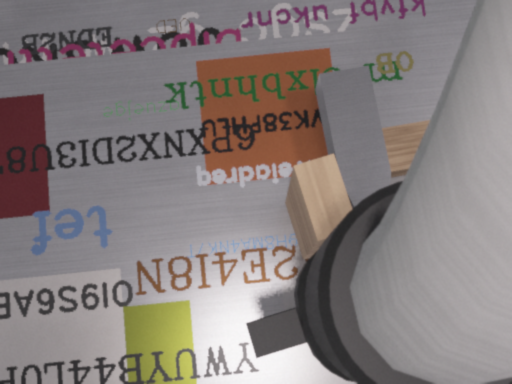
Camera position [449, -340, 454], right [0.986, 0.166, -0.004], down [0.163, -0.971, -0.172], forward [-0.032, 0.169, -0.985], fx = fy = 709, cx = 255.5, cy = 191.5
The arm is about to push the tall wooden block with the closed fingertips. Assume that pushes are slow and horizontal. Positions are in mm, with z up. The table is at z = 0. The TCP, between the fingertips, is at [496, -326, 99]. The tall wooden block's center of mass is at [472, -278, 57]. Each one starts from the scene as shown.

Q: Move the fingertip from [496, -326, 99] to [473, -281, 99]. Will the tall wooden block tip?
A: Yes.

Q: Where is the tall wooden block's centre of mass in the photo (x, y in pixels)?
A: [316, 213]

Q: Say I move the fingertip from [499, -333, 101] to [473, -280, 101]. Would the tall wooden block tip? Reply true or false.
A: true
